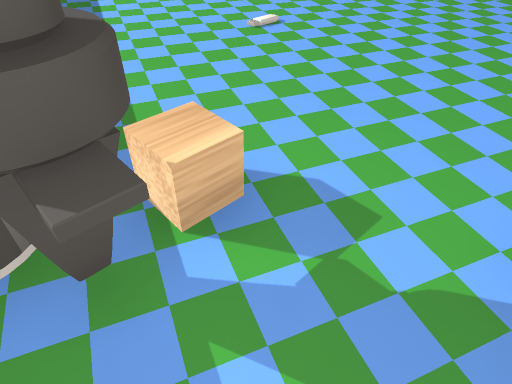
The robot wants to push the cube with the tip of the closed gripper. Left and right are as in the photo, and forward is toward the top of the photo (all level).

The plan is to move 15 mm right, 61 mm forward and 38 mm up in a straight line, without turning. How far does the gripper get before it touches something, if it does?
About 50 mm
